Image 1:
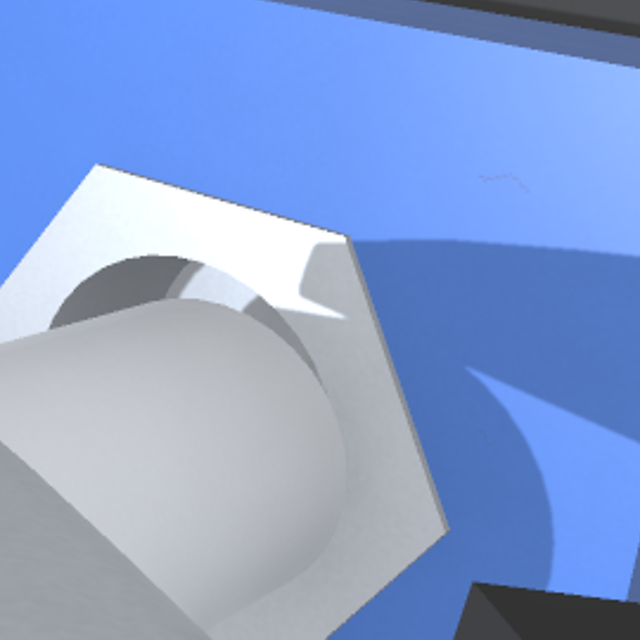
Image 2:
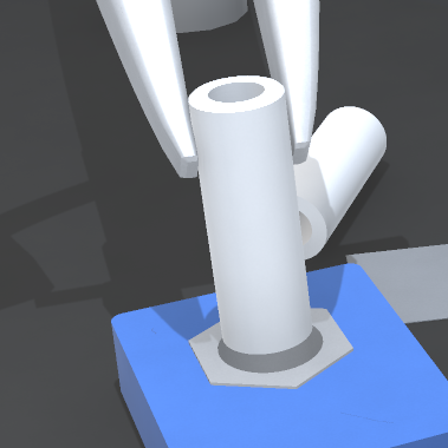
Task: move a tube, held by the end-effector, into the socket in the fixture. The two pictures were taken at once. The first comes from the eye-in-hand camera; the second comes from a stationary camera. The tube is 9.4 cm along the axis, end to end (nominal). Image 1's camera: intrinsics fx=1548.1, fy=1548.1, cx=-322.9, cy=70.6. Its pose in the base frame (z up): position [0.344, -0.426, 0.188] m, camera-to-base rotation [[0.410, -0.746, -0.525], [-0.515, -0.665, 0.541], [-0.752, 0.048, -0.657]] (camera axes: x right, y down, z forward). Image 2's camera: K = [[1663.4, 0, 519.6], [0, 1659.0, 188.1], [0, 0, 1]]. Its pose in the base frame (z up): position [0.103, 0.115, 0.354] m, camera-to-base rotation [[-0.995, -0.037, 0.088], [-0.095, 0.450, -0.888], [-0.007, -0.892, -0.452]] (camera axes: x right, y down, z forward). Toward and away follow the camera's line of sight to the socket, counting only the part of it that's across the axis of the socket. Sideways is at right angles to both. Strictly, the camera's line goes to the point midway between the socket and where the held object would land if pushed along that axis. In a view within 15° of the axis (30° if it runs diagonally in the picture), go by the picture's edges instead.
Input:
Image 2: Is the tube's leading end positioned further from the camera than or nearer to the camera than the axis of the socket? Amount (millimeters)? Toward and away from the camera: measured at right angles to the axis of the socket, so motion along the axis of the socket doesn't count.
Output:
4.7 mm further

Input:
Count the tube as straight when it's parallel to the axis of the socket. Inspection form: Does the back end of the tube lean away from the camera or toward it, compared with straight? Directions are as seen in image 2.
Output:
The back end leans 2.4° away from the camera.

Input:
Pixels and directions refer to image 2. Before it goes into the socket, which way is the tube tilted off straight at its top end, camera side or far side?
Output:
Far side

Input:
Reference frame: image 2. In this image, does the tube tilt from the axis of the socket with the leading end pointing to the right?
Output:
yes

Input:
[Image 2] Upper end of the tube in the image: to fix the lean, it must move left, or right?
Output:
right
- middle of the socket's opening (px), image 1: (174, 420)
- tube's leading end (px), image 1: (198, 445)
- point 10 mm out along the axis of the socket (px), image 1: (125, 438)
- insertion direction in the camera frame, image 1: [0.75, -0.05, 0.66]
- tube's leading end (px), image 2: (267, 331)
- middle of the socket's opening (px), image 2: (270, 344)
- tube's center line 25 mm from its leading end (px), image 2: (259, 270)
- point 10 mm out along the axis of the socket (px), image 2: (268, 320)
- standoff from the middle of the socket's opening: 2.6 mm
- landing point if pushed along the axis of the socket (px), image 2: (268, 337)
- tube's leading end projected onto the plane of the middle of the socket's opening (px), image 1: (211, 440)
